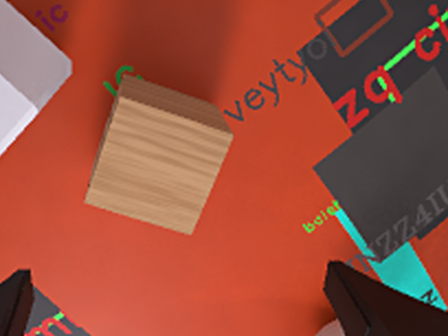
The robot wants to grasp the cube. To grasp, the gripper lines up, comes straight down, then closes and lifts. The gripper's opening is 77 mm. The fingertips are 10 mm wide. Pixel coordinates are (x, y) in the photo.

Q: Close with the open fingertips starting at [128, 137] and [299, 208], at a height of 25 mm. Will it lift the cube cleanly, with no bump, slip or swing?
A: No
